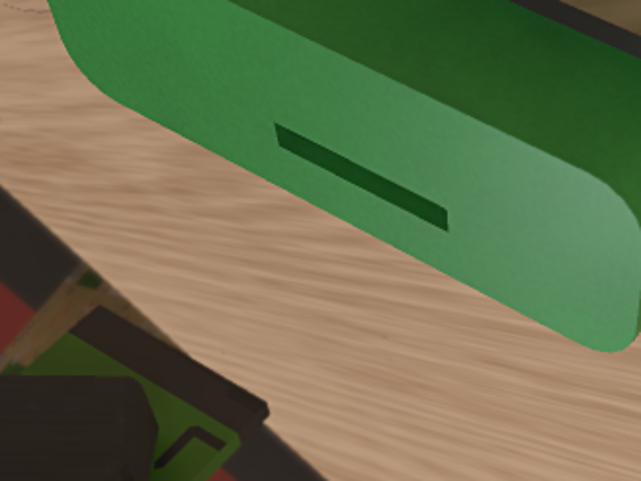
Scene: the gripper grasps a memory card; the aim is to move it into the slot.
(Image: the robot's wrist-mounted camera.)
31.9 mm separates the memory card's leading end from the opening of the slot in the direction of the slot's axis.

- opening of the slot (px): (360, 176)
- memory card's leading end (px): (184, 357)
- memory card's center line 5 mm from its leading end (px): (151, 387)
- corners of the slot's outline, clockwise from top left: (273, 121), (446, 209), (448, 232), (278, 145)
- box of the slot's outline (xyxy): [273, 121, 448, 232]
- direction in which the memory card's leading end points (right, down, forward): [0.54, -0.69, 0.47]
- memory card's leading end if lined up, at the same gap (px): (176, 350)
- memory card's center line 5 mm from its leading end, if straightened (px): (151, 387)
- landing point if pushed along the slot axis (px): (366, 183)
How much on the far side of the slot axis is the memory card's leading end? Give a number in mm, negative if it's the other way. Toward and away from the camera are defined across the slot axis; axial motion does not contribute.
-0.1
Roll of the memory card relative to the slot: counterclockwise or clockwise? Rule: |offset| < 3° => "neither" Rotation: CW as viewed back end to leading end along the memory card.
neither
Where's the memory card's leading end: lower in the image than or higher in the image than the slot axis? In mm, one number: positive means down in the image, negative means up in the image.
1.1
